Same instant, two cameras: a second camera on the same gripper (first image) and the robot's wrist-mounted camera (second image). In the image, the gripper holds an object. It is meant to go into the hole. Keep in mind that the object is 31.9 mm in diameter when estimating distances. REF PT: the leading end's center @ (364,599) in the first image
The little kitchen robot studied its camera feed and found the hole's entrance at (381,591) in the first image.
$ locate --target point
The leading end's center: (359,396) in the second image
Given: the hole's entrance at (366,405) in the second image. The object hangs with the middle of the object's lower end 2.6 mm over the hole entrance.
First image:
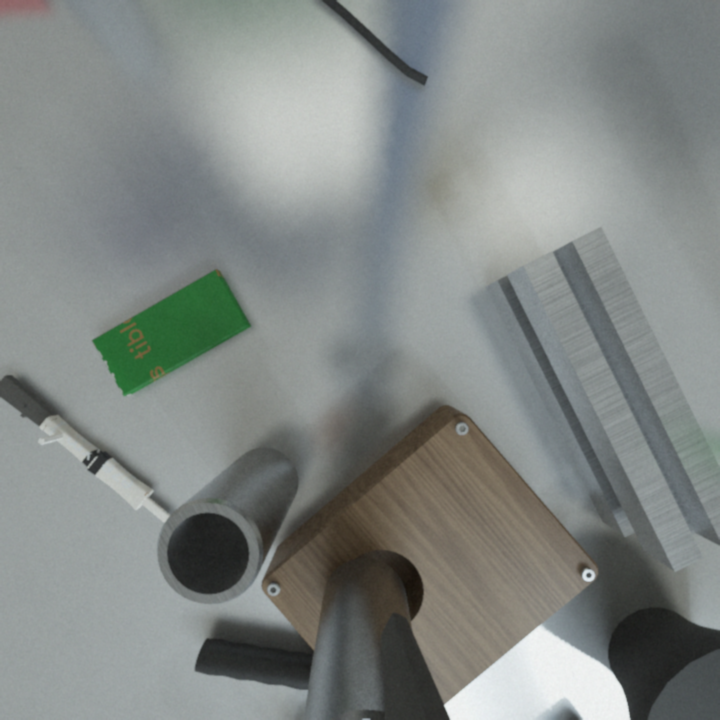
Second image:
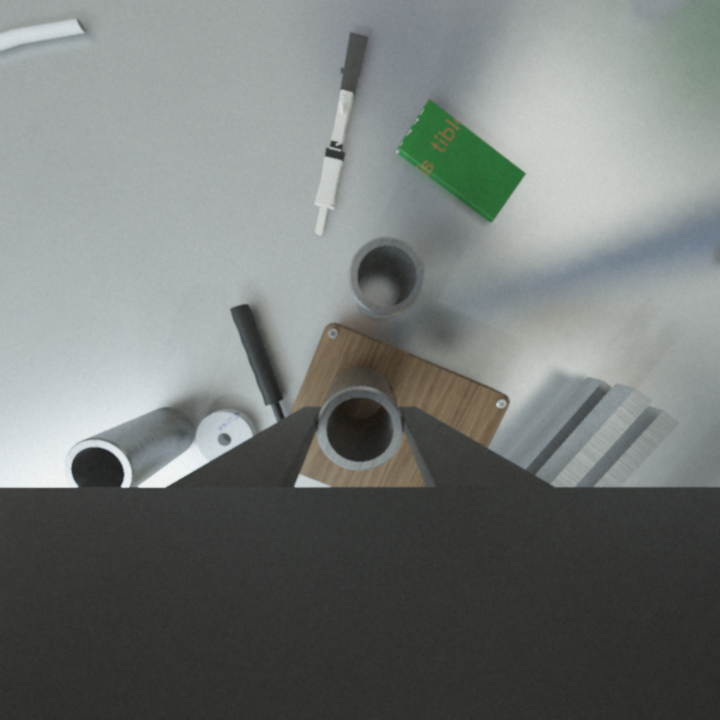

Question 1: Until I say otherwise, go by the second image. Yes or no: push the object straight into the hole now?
No. Move the object 3.4 mm right and 5.8 mm farther from the camera. Then slide it straight in.

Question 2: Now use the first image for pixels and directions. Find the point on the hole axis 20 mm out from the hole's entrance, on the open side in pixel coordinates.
(385,643)

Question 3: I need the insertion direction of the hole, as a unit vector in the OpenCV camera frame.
[0.01, -0.01, 1.00]

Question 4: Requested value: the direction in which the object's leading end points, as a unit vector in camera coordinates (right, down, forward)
[0.00, -0.01, 1.00]

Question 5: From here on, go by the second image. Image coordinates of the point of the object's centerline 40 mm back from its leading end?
(359,423)

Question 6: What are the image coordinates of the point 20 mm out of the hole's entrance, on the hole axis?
(367,417)

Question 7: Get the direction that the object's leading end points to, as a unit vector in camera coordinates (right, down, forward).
[0.00, -0.13, 0.99]

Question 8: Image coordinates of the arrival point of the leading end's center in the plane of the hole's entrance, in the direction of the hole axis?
(360,395)

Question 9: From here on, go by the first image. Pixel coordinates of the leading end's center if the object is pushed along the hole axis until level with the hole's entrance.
(364,593)

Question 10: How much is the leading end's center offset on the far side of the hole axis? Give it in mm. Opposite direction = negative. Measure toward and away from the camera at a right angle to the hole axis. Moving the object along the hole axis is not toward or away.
0.5
